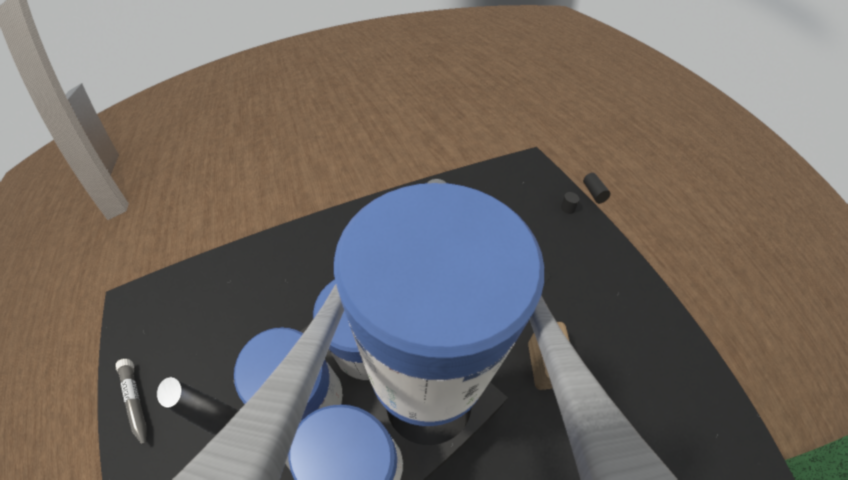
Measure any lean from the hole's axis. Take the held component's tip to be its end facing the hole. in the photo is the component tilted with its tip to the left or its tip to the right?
left
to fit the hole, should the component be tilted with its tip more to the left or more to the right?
right
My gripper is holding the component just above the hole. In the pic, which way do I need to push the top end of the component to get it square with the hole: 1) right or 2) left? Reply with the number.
2
